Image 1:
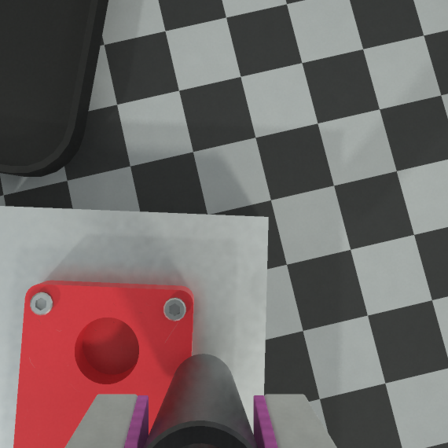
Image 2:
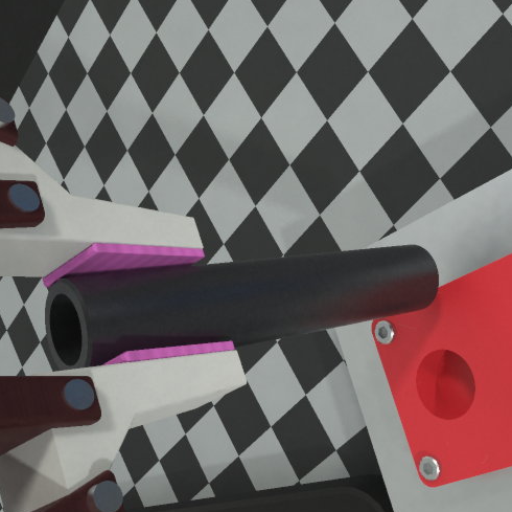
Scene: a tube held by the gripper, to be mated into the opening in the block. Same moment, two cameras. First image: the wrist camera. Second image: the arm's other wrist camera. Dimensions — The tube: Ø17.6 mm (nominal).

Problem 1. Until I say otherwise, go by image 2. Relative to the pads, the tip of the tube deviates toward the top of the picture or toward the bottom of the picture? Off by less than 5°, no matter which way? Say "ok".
ok
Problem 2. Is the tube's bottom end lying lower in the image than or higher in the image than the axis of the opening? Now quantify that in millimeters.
30 mm higher
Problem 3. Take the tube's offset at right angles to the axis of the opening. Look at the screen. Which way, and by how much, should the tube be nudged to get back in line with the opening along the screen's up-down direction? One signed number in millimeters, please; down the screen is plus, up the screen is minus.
+30 mm
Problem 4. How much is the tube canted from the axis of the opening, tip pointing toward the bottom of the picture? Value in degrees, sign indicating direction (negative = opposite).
-2
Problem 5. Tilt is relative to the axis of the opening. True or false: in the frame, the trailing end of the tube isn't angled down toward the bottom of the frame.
False
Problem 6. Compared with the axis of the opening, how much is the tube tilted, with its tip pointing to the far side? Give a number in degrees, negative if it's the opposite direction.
-7
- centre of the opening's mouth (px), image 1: (106, 350)
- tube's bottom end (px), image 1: (203, 386)
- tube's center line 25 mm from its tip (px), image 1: (202, 403)
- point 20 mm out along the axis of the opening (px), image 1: (93, 368)
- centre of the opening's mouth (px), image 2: (444, 384)
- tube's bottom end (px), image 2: (413, 277)
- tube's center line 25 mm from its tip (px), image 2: (343, 288)
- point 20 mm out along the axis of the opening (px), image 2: (401, 398)
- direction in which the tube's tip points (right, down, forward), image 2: [0.64, -0.11, 0.76]
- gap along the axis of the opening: 8 mm
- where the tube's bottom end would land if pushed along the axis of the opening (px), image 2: (429, 276)
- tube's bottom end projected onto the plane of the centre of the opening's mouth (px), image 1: (203, 379)
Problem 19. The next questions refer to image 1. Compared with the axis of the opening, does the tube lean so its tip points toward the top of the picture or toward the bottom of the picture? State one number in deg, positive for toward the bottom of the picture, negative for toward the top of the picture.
8
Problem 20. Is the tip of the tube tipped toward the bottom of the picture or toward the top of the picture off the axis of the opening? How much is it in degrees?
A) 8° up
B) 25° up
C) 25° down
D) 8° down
D
